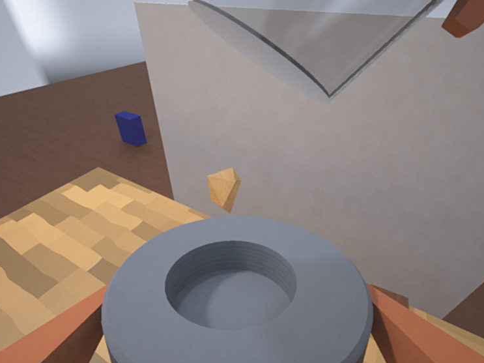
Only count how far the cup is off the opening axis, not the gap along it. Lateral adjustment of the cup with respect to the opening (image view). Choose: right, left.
Left

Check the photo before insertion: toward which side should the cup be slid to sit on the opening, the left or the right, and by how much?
The left, 9.8 mm

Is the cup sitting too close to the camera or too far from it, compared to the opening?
Too close

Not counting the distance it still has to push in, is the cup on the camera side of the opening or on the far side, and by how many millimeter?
On the camera side, 1.5 mm.

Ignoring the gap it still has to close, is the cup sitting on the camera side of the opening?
Yes

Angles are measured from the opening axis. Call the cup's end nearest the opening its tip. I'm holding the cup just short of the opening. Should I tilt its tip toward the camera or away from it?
Toward the camera.

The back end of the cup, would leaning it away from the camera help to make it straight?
Yes

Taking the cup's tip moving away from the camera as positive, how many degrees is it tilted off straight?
2°

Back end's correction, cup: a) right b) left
b

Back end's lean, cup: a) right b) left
a
